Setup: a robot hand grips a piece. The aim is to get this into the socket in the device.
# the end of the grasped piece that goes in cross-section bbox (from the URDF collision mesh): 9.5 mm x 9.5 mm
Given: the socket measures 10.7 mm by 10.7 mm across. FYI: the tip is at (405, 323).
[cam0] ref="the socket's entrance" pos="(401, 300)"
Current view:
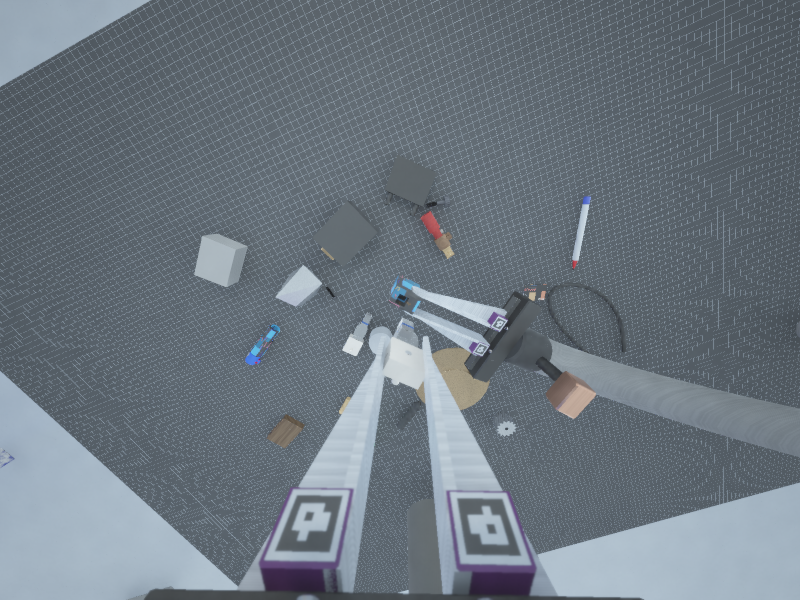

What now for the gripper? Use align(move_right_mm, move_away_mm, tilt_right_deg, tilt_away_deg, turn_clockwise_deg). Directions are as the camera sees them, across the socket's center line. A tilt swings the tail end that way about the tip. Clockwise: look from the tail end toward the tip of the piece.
align(-4.0, -1.5, 0, 0, 2)

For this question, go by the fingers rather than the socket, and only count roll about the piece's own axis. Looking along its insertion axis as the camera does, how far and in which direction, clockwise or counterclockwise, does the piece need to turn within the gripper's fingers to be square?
It needs to turn 25° counterclockwise in the fingers.

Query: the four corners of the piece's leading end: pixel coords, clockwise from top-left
(403, 318), (411, 321), (407, 328), (399, 325)

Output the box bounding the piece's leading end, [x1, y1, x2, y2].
[399, 318, 411, 328]

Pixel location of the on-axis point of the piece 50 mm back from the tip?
(404, 355)

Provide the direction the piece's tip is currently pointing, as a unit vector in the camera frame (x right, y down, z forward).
[0.01, -0.30, 0.95]

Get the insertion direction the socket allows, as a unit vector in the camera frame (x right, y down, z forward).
[0.01, -0.30, 0.95]

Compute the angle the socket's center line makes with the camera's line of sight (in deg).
18°

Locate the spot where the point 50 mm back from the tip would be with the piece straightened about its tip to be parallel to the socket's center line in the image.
(404, 355)

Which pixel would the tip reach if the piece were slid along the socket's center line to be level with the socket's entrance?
(405, 302)
